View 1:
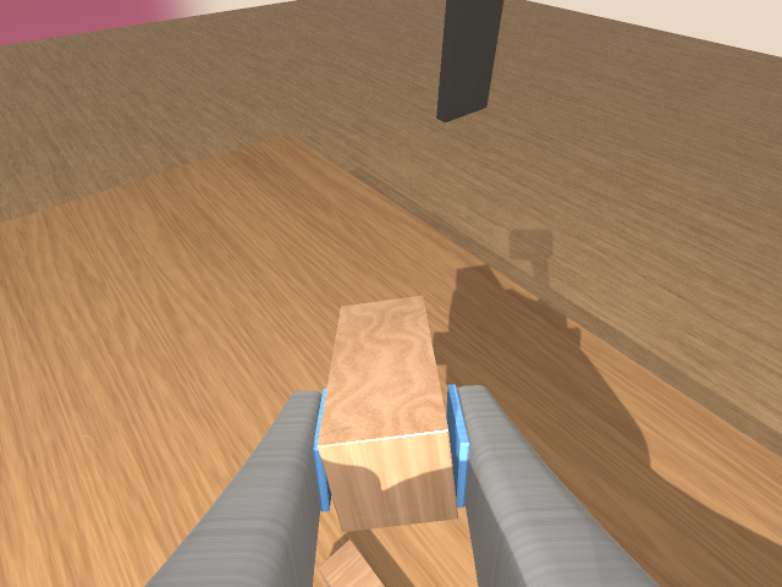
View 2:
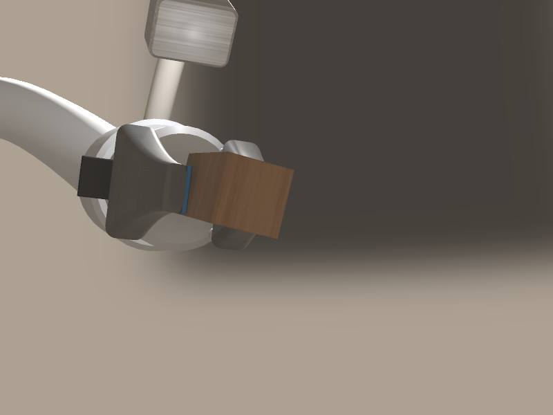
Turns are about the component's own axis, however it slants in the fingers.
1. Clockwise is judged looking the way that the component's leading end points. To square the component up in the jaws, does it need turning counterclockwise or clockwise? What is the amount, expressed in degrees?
7 degrees clockwise
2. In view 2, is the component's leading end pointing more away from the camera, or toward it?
Toward
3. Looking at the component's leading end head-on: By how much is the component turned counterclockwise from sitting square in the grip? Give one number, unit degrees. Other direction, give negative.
-7
